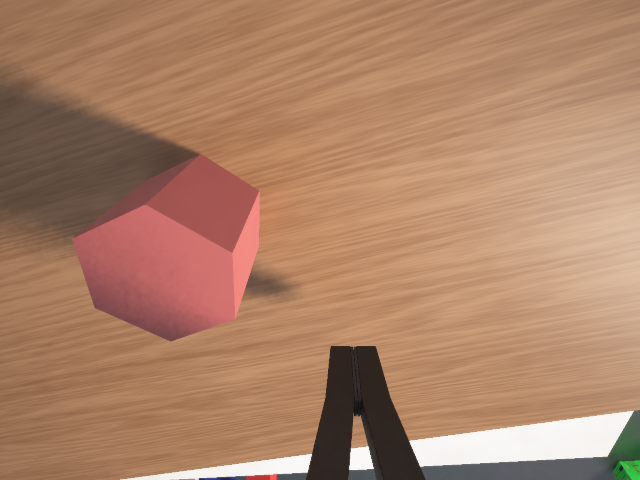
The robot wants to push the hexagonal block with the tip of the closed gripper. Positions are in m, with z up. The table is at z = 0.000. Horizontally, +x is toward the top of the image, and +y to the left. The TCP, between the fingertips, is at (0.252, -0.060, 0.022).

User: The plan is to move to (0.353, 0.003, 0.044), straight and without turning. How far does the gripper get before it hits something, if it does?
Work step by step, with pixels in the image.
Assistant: Path of the gripper's tip: (352, 354) to (30, 59)
Height above the table: 0.022 m to 0.044 m
After 0.051 m, a finger hits the hexagonal block at (232, 290).
Answer: About 0.051 m

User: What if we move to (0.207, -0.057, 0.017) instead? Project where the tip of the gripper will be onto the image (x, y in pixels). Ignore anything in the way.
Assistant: (340, 411)
